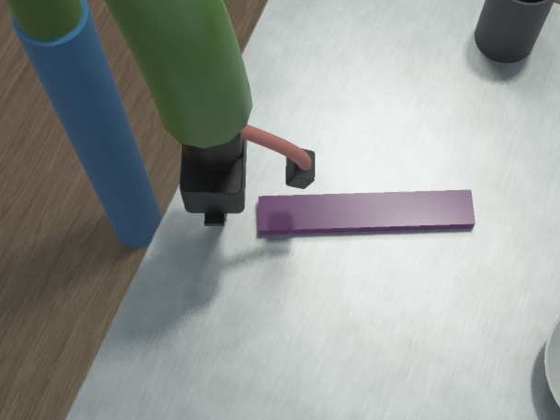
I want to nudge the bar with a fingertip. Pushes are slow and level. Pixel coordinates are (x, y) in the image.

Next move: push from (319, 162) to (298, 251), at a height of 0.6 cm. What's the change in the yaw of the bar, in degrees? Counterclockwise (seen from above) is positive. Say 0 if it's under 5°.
29
